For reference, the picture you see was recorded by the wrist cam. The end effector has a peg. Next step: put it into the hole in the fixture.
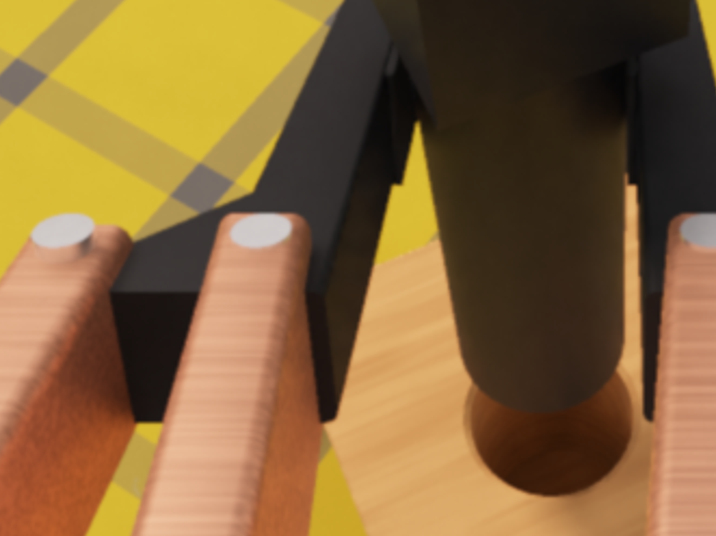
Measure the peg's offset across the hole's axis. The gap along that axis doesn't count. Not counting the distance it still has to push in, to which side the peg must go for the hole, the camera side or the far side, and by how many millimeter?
To the camera side, 5.0 mm.

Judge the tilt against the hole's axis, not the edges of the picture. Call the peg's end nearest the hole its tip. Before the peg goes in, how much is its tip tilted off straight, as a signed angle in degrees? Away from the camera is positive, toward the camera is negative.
-3°

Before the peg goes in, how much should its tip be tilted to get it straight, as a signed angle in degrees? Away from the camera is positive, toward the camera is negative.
+3°
